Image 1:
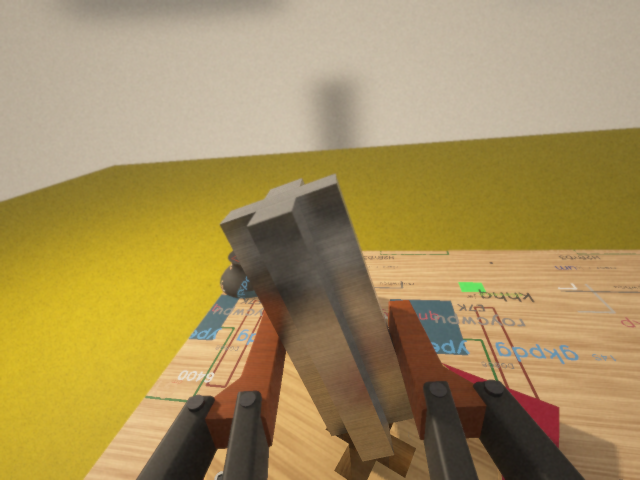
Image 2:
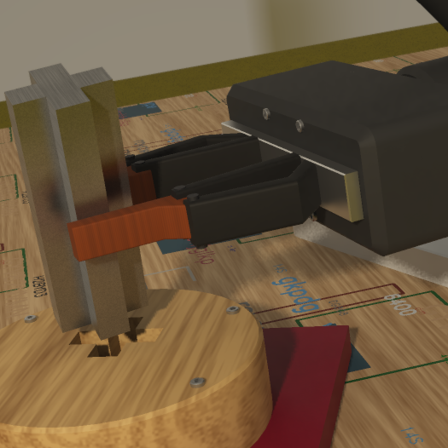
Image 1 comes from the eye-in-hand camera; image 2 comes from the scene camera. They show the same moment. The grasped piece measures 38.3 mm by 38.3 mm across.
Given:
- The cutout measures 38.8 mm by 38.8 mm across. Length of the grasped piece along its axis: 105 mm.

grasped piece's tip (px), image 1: (371, 413)
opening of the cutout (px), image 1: (368, 438)
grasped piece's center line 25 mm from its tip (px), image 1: (354, 374)
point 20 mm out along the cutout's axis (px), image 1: (367, 410)
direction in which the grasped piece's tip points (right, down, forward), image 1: [0.34, 0.86, 0.37]
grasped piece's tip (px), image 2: (101, 310)
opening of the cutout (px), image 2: (116, 336)
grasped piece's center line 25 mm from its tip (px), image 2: (92, 262)
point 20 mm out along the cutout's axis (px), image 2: (107, 293)
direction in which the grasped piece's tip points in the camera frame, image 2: [0.10, 0.82, 0.57]
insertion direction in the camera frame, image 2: [0.14, 0.93, 0.34]
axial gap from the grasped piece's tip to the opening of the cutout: 12.3 mm
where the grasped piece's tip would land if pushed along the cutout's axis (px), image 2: (106, 337)
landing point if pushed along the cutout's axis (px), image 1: (372, 430)
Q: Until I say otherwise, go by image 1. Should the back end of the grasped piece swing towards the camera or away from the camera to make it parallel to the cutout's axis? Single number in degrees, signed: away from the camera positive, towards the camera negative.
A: -1.4
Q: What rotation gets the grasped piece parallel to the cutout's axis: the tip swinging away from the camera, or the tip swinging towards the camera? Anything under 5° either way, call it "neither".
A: neither
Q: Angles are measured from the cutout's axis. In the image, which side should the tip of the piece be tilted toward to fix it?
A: Left
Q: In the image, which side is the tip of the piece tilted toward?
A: Right
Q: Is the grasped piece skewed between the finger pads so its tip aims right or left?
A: right
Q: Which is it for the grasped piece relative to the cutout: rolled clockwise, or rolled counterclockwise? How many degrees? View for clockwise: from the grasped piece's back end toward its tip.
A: 33.7° counterclockwise
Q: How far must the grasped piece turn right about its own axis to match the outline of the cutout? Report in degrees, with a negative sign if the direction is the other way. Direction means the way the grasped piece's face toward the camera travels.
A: -33.7
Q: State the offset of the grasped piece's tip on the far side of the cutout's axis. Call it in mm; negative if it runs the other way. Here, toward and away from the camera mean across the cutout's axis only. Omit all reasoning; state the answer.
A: 3.8
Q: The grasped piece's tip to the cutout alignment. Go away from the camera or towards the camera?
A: towards
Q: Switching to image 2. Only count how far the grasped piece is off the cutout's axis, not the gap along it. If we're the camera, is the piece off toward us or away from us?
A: away from us
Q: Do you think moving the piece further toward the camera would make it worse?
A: No
